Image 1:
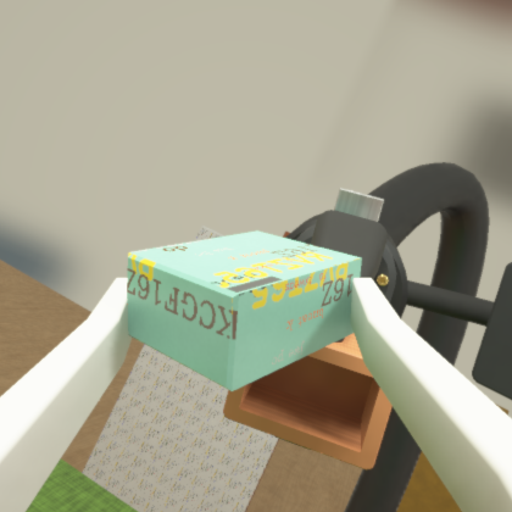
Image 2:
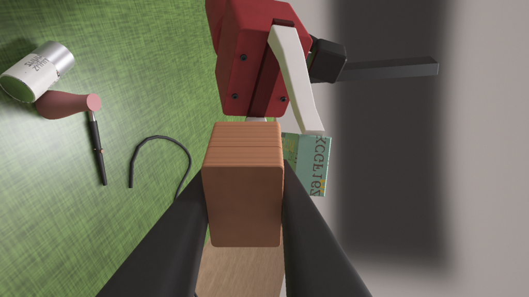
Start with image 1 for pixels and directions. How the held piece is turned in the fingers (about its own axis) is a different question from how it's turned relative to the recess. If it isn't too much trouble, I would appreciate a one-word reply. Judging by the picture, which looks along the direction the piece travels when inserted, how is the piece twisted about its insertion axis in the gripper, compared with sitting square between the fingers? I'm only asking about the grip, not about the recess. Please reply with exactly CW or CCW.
CW
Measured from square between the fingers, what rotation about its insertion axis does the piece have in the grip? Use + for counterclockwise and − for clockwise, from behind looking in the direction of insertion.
-5.6°
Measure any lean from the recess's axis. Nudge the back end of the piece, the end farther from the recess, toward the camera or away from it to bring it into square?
Toward the camera
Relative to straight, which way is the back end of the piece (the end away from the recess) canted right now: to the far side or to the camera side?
Far side
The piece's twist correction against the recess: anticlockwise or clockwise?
The twist correction is clockwise.
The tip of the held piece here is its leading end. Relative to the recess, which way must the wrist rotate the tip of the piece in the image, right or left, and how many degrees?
Left, 27.1 degrees
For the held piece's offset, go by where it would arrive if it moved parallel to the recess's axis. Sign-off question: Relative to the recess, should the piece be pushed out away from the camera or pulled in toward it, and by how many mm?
Out away from the camera, 32 mm
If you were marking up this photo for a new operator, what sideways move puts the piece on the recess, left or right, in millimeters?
Right, 11 mm
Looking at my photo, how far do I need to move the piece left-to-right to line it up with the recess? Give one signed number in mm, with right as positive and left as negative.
+11 mm
